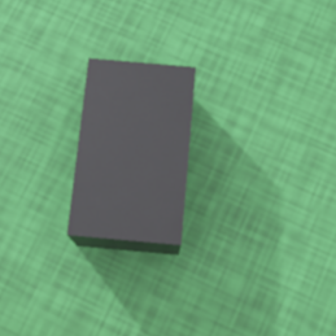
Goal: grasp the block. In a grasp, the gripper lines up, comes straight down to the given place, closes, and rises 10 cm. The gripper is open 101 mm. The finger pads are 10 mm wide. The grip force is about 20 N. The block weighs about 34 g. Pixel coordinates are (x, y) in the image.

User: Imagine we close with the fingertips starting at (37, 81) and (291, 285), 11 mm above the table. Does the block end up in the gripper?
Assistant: Yes
